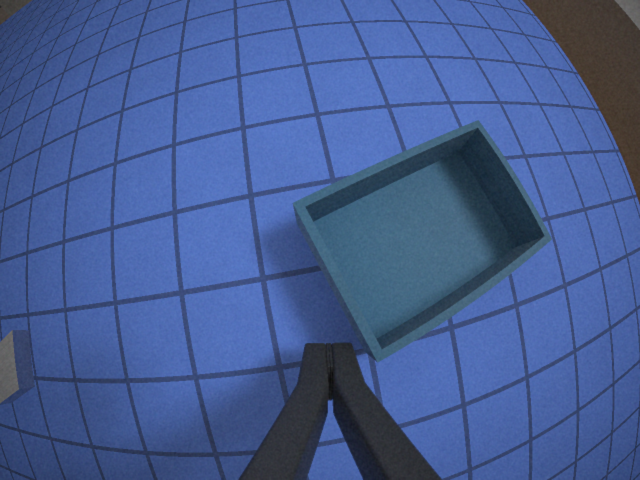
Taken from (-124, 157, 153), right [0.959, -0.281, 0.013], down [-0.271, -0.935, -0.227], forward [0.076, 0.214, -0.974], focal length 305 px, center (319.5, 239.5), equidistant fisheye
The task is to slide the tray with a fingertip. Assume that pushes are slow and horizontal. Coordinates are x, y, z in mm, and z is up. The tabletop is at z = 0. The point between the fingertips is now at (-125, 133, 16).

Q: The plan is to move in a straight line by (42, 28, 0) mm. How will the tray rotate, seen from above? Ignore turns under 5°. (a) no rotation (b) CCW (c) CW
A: a

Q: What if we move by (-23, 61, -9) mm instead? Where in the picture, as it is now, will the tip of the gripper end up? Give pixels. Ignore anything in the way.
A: (249, 250)

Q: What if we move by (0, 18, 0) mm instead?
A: (317, 323)

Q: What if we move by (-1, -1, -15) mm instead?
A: (325, 358)

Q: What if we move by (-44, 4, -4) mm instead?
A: (234, 372)

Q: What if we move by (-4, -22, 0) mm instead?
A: (334, 407)
